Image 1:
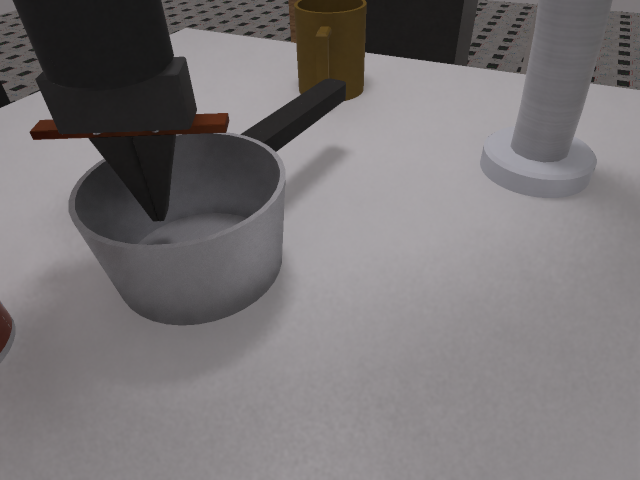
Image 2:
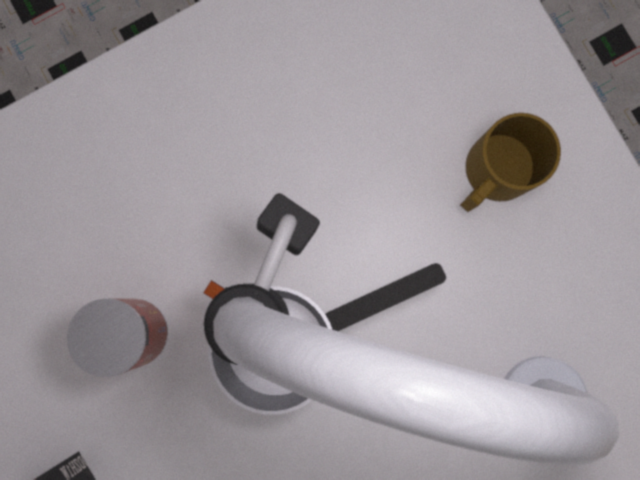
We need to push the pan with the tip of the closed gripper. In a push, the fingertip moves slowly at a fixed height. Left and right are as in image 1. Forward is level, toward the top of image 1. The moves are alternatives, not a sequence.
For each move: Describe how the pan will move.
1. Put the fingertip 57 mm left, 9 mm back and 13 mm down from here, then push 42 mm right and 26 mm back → It slides, and turns counterclockwise by about 25° (seen from above).
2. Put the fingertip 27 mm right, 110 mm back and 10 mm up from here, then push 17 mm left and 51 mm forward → It slides, and turns clockwise by about 10° (seen from above).
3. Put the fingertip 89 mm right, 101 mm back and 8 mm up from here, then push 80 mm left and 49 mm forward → It slides, and turns clockwise by about 40° (seen from above).
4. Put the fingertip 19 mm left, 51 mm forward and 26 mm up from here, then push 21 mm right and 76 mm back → It slides, and turns counterclockwise by about 30° (seen from above).
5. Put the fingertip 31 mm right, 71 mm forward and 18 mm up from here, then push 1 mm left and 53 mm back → It slides along with almost no turn.
